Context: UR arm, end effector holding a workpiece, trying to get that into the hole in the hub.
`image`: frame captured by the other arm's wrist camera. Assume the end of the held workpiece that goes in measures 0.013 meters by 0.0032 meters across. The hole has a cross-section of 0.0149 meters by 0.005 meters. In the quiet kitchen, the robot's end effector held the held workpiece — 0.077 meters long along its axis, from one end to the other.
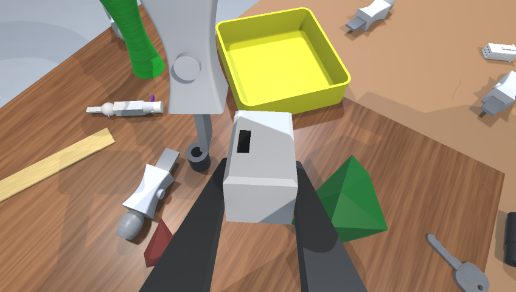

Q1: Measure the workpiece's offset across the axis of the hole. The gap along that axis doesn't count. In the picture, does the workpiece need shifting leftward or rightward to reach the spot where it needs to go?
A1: It needs shifting rightward.
